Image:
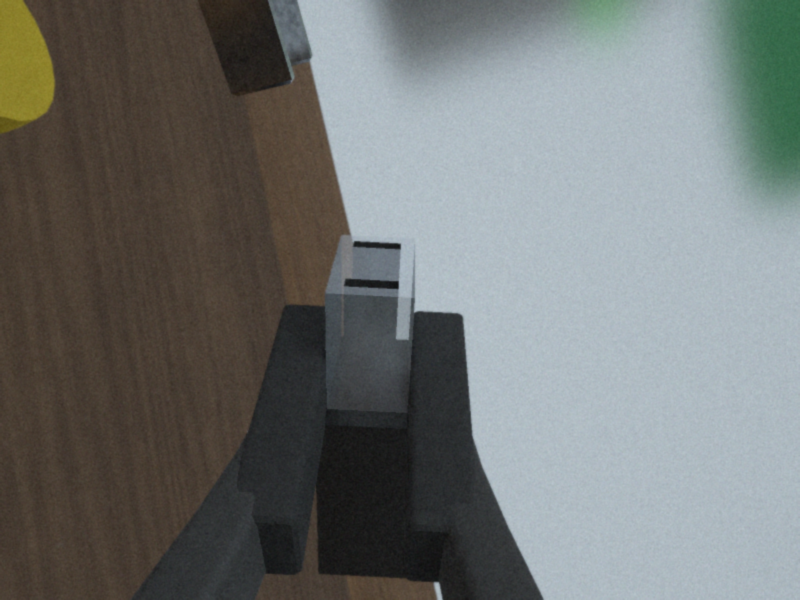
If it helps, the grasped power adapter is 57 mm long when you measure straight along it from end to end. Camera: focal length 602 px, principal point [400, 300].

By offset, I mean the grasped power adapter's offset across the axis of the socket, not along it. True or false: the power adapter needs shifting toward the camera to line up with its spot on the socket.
False

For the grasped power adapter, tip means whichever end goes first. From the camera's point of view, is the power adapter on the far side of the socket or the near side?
The near side

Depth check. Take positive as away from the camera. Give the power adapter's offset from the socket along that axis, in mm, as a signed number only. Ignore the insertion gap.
-6

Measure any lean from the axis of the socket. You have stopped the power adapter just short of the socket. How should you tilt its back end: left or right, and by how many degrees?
Right, 16°

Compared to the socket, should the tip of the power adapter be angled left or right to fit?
Left.

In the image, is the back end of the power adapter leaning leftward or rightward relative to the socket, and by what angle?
Leftward, 16°

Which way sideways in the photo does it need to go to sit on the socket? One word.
right

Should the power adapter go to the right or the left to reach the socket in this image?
The right
